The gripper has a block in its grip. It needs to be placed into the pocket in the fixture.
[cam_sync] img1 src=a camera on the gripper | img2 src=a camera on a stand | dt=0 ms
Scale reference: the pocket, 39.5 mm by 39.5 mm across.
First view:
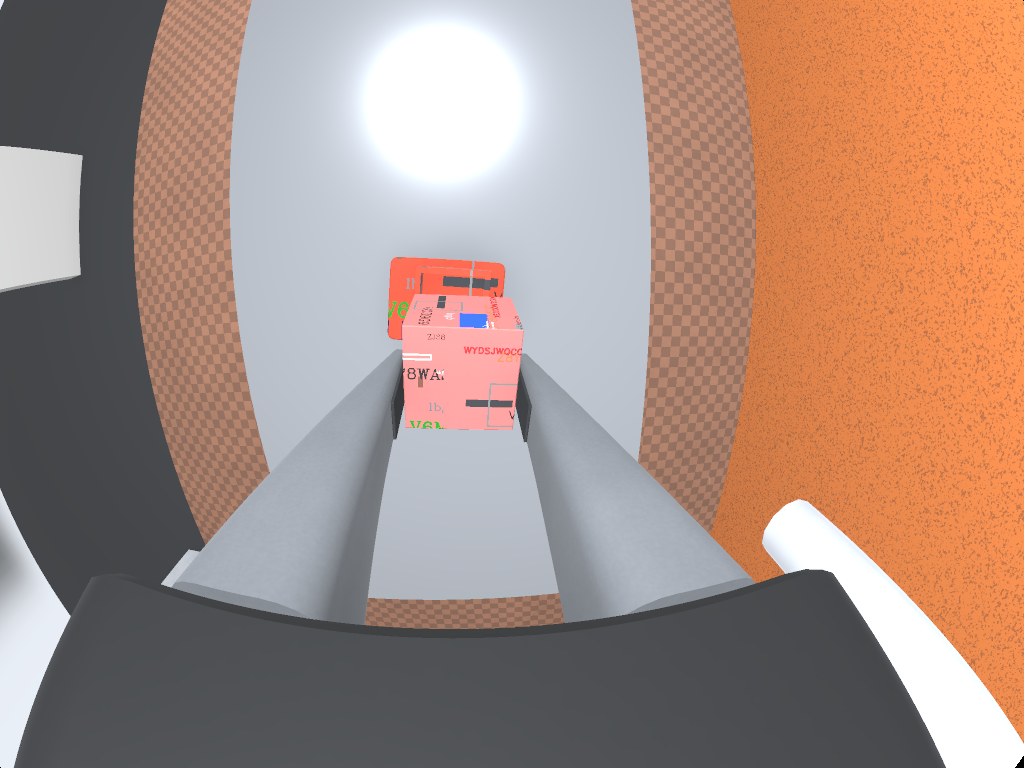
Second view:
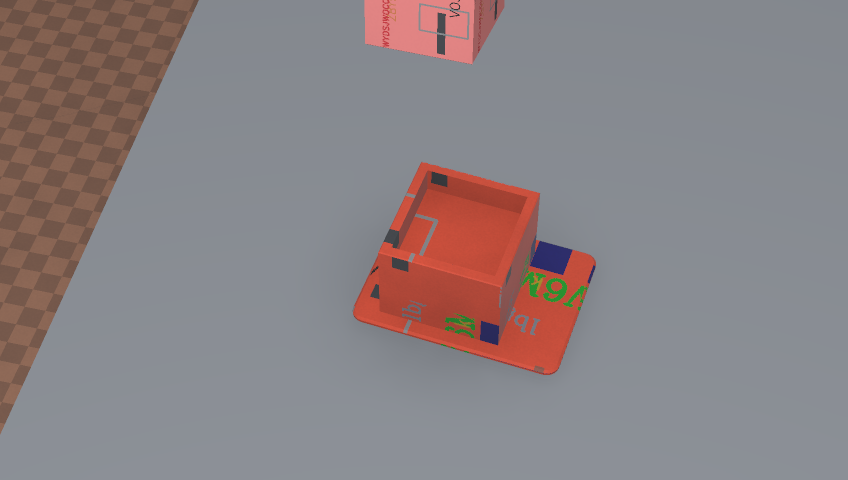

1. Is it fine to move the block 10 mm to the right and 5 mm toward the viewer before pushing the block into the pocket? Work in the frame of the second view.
Not yet. Swing the block's tail end 11° toward the viewer, pivoting on its leading end. Then make that move, and guide it straight in.
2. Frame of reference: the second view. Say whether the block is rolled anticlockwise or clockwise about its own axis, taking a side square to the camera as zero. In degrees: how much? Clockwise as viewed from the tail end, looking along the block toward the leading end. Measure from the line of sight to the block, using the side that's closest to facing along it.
18° clockwise
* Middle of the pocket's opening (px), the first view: (450, 306)
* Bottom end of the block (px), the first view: (460, 339)
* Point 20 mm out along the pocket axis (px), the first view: (447, 310)
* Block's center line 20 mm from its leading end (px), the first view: (460, 361)
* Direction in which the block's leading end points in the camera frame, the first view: [-0.11, -0.46, 0.88]
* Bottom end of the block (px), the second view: (435, 25)
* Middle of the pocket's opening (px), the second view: (460, 221)
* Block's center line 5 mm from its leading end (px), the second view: (436, 12)
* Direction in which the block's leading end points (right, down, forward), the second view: [-0.01, 0.77, 0.64]
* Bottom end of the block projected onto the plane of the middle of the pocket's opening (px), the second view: (433, 210)
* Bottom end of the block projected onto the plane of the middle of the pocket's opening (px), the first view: (468, 311)
